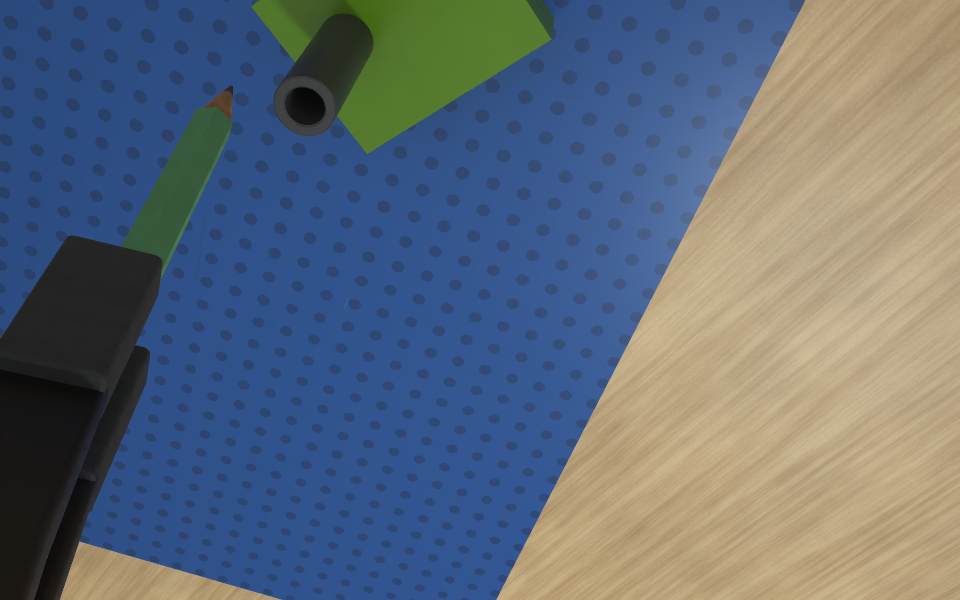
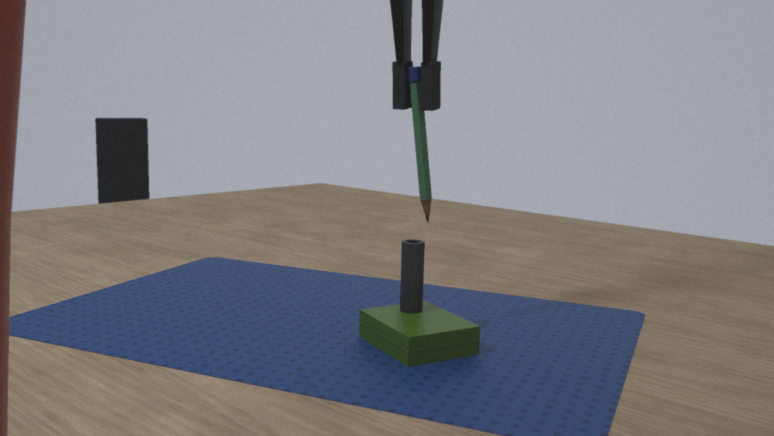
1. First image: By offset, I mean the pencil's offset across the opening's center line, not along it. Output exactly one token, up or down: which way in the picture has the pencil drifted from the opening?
up
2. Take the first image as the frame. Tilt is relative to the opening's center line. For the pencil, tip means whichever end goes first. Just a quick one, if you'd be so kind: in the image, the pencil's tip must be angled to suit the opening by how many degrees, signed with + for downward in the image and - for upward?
+7°
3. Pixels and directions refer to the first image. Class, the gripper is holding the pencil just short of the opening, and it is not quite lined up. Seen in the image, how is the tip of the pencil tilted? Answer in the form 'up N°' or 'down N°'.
up 7°
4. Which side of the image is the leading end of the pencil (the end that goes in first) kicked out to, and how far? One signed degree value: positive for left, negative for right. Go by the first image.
2°
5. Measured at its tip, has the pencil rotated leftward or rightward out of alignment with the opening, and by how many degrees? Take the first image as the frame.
Leftward, 2°
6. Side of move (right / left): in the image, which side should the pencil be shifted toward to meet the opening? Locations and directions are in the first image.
Right
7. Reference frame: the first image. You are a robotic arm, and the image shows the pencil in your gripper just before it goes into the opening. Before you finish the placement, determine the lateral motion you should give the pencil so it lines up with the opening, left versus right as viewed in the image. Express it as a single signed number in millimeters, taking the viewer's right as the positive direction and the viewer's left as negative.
+13.4 mm
